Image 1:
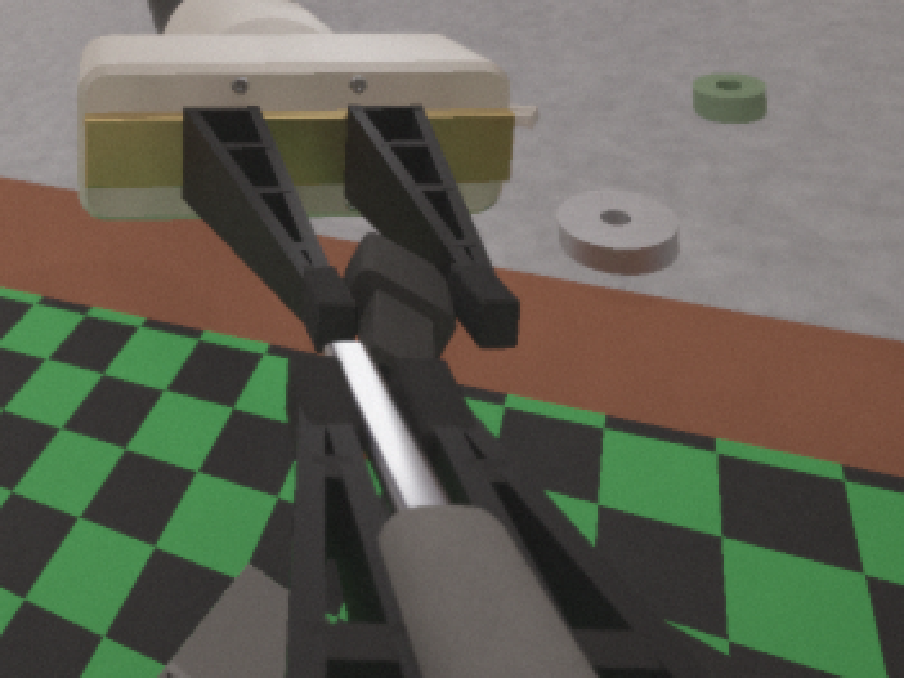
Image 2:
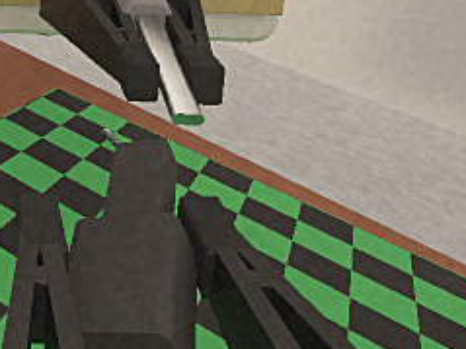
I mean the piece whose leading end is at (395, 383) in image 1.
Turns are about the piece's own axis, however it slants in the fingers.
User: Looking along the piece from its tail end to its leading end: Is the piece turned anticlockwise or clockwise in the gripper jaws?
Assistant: anticlockwise

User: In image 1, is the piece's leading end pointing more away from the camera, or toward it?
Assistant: toward

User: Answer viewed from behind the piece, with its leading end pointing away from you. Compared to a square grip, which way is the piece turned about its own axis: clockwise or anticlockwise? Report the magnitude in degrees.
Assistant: 26 degrees anticlockwise
